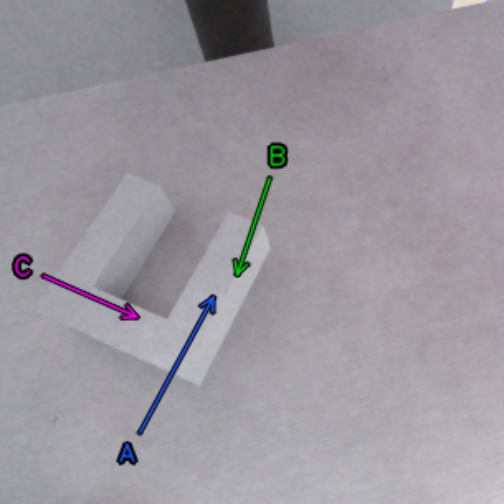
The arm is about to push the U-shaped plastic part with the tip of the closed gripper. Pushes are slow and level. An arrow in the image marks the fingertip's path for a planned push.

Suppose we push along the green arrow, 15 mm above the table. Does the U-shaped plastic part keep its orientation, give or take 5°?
No
